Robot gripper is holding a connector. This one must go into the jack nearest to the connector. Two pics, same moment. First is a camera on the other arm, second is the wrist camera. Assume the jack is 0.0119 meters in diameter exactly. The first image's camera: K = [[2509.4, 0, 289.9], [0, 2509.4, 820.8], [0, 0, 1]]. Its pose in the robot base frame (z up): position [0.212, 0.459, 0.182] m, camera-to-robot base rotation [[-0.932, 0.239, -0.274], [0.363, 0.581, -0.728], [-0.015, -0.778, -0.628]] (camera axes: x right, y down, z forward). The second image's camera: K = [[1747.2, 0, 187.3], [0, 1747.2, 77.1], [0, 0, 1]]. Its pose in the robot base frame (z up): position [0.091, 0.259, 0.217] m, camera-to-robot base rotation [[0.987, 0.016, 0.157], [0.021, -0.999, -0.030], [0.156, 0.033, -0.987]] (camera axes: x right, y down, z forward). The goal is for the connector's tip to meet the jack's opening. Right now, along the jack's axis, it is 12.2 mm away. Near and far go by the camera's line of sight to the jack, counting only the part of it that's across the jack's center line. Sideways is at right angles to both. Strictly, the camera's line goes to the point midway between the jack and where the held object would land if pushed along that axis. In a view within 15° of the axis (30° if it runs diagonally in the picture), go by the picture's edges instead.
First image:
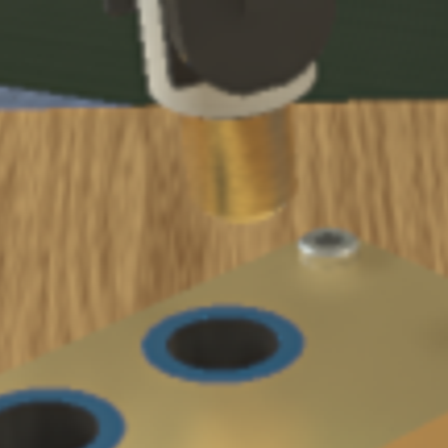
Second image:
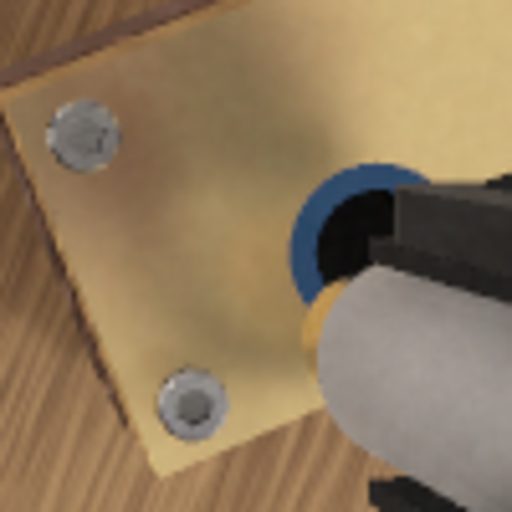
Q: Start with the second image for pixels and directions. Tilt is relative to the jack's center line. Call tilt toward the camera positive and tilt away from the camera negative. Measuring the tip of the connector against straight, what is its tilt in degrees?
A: +3°
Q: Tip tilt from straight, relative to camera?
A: 3° toward the camera.
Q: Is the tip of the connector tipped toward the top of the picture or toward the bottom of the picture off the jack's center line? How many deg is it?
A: Down, 5 degrees
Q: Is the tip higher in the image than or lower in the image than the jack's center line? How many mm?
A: Lower, 7.5 mm
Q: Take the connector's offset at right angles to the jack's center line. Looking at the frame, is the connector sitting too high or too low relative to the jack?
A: Too low
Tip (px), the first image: (245, 204)
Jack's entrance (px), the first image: (223, 343)
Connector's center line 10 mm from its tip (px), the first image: (236, 114)
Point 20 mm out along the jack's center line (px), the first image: (216, 162)
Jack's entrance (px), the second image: (376, 251)
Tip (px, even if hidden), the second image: (357, 335)
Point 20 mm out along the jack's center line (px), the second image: (439, 283)
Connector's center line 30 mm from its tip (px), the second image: (497, 391)
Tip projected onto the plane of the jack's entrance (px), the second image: (324, 312)
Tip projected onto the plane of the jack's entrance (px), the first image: (248, 311)
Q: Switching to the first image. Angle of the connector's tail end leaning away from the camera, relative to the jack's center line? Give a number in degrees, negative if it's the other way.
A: -4
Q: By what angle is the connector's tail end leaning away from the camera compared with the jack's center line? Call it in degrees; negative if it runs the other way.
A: -4
